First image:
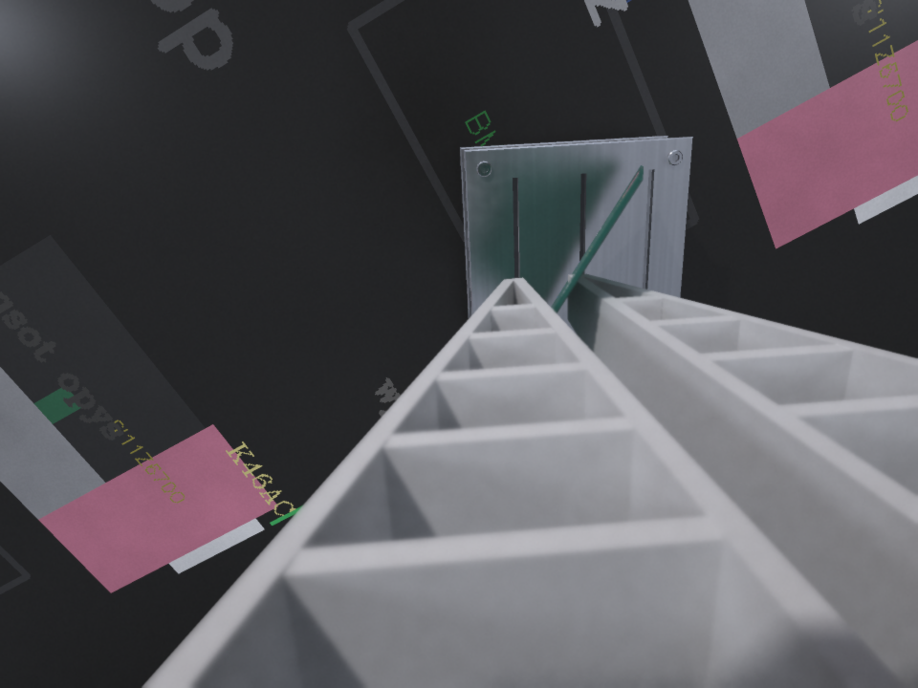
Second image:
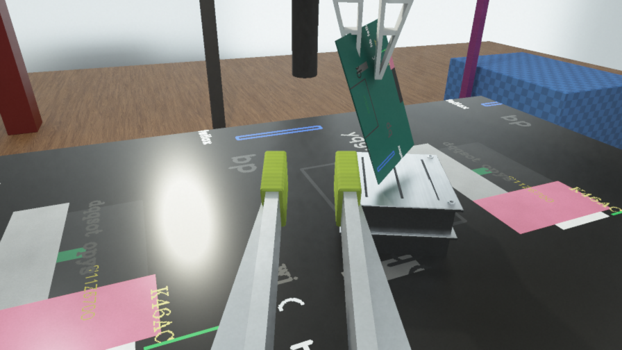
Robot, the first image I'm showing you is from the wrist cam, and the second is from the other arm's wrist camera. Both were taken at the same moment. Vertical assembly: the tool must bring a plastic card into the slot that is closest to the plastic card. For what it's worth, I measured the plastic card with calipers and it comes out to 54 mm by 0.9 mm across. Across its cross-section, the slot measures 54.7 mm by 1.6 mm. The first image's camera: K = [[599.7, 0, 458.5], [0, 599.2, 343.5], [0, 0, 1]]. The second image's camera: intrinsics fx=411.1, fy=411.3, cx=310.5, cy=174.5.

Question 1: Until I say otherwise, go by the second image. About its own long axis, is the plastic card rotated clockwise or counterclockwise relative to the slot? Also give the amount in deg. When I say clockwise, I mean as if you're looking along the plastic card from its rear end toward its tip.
clockwise, 31 degrees
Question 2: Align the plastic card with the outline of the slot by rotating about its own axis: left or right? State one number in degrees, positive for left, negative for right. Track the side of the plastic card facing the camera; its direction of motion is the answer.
-31
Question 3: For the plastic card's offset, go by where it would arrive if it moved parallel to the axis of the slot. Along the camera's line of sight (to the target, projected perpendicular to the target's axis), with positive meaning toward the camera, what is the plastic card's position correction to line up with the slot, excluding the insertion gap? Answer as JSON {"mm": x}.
{"mm": 6.2}
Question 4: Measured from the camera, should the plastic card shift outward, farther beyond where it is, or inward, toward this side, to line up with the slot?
Inward
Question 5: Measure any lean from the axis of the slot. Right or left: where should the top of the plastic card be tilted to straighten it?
right
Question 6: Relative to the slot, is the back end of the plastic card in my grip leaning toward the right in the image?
No
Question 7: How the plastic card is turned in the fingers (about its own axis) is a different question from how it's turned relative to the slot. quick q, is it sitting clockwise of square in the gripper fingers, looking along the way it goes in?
yes
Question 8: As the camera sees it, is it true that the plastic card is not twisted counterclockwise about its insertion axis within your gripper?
Yes
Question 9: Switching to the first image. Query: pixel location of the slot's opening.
[582, 265]
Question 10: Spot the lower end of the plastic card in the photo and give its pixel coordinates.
[589, 248]
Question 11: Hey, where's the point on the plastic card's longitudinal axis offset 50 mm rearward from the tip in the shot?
[570, 282]
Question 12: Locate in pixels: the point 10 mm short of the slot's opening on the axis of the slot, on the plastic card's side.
[590, 272]
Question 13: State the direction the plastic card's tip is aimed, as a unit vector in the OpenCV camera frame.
[0.28, -0.29, 0.91]
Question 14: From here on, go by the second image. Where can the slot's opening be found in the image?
[396, 176]
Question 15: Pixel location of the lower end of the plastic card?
[397, 163]
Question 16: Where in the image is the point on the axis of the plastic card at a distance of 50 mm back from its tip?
[376, 88]
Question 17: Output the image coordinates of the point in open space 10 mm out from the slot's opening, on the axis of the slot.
[398, 162]
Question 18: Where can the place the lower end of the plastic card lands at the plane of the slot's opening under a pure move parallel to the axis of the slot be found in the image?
[396, 172]
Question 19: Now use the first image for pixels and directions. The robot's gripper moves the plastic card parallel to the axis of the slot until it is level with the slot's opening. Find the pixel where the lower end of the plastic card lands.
[584, 245]
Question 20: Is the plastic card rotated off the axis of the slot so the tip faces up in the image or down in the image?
down
